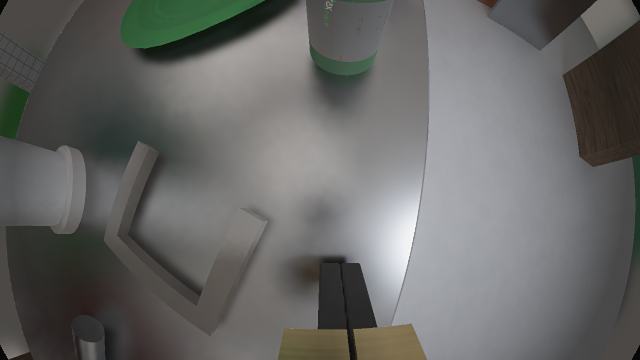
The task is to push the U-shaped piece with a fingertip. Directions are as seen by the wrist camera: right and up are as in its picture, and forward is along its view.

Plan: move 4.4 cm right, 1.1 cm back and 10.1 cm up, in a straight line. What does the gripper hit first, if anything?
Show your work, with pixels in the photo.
Path of the gripper's tip: (339, 272) to (423, 80)
Height above the table: 0.7 cm to 3.2 cm
Nothing is in the way.
Answer: Nothing
